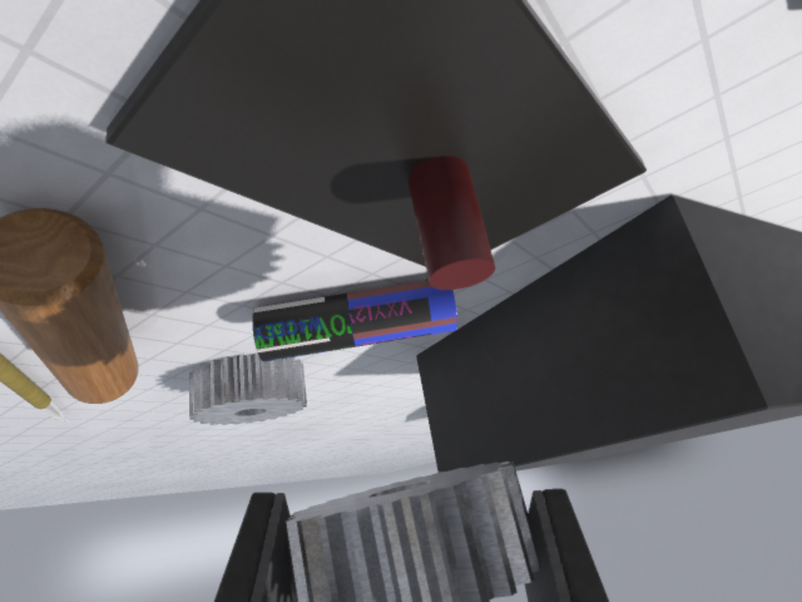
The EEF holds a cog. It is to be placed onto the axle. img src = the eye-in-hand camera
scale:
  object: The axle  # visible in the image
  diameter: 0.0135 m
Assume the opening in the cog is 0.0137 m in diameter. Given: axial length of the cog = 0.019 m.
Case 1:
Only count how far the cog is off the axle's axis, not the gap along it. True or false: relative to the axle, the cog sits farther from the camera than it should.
True

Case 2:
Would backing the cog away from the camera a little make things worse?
Yes

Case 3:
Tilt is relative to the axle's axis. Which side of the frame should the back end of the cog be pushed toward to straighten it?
Left

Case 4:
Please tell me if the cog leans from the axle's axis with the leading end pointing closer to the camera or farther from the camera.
closer

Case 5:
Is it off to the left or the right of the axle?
left

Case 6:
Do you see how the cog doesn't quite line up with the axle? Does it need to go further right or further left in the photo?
It needs to go further right.

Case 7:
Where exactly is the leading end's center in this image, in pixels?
(399, 488)

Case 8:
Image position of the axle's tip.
(462, 275)

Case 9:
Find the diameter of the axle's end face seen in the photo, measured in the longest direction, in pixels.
68

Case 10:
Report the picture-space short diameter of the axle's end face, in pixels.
27

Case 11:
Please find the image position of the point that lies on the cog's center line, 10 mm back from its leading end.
(409, 538)

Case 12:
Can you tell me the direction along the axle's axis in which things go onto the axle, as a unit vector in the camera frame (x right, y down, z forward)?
[-0.17, -0.91, 0.38]

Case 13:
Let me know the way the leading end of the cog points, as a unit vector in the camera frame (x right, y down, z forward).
[-0.22, -0.93, 0.28]

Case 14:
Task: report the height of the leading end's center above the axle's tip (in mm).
36.4

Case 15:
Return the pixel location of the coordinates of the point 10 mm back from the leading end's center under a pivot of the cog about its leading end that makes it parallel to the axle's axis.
(407, 539)

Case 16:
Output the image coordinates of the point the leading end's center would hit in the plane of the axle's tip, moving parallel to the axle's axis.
(374, 331)
